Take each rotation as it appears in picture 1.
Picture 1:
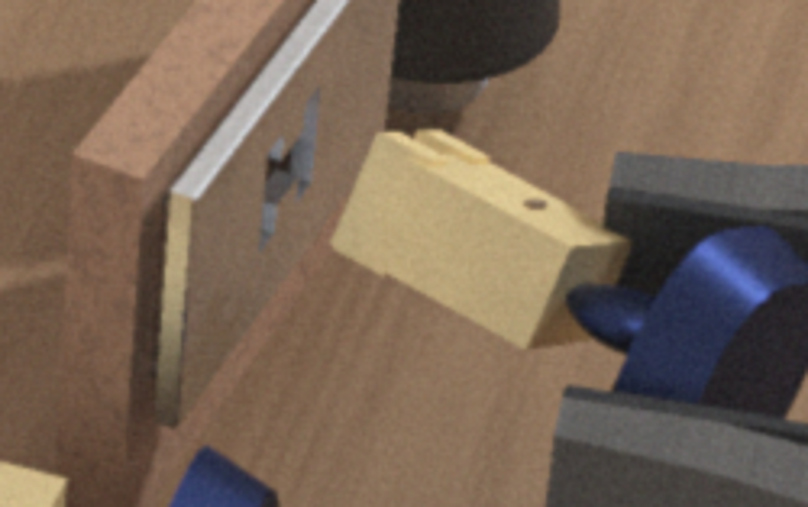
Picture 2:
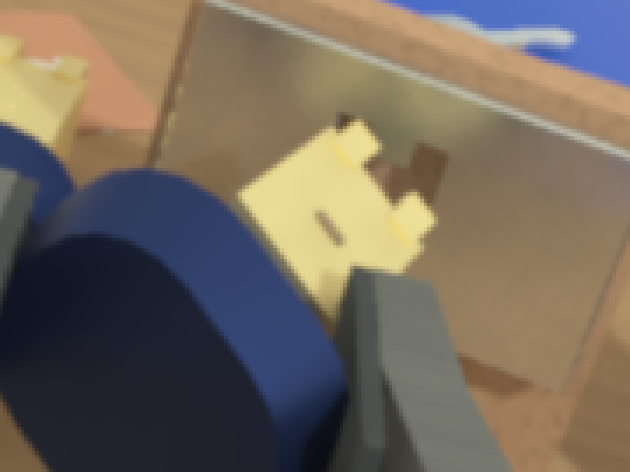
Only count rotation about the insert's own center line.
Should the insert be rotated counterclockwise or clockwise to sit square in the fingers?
Counterclockwise

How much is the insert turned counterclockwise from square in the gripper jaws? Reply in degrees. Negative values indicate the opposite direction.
-29
